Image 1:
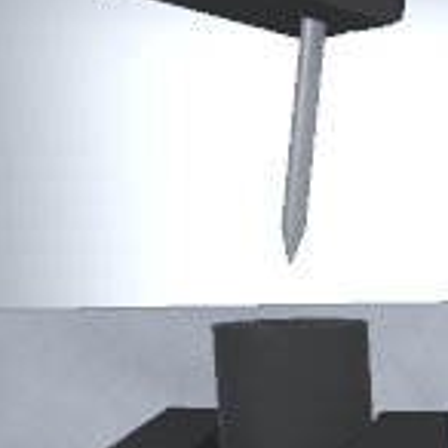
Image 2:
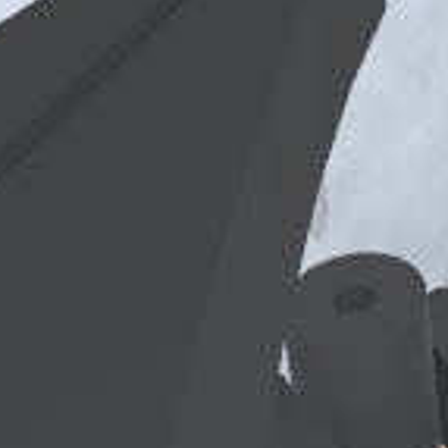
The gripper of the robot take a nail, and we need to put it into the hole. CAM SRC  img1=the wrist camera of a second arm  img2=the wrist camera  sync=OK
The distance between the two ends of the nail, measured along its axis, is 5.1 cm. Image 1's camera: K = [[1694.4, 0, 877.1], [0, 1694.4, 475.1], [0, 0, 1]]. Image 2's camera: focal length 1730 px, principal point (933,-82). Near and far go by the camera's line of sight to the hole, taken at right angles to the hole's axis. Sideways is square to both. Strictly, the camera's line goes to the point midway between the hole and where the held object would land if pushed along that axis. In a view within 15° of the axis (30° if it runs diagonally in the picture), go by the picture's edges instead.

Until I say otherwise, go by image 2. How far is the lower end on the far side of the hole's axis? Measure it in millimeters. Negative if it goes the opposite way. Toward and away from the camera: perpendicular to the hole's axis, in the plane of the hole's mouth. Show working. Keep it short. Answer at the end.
Image 2: lower end at (319,242), hole at (354,299)
Image 1: lower end at (289,264), hole at (291,323)
Let g be the gap along the axis, d the offset away from image 2's camera, and s the offset to the right in image 2
s ≈ -2.4 mm
In image 2 it looks 5.7 mm out along the axis: 0.75 g + 0.67 d + 0.01 s = 5.7
In image 1 it looks 5.3 mm out along the axis: 1.0 g + 0.05 d - 0.05 s = 5.3
Solving: g = 5.0 mm, d = 2.9 mm
Answer: 2.9
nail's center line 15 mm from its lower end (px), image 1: (306,98)
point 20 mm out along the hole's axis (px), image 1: (277,91)
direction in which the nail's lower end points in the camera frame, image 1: [-0.10, 1.00, -0.01]
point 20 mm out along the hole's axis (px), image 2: (332,127)
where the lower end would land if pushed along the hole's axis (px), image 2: (324,283)
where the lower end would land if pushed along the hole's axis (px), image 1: (293,320)
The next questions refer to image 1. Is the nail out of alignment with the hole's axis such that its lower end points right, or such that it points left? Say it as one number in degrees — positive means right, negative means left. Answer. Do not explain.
-9
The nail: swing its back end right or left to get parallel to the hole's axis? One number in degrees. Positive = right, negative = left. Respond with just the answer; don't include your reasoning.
-9
